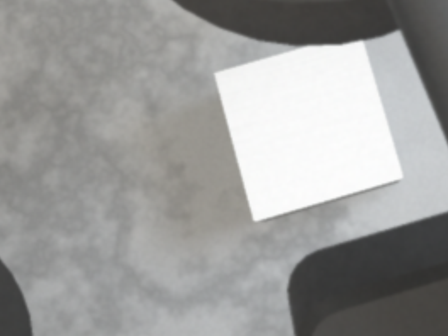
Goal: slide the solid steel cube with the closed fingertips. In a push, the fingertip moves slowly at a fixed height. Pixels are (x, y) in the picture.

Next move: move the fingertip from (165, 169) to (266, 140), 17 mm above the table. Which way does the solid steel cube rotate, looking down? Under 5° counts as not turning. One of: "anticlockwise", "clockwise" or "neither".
neither

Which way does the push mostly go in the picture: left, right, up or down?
right
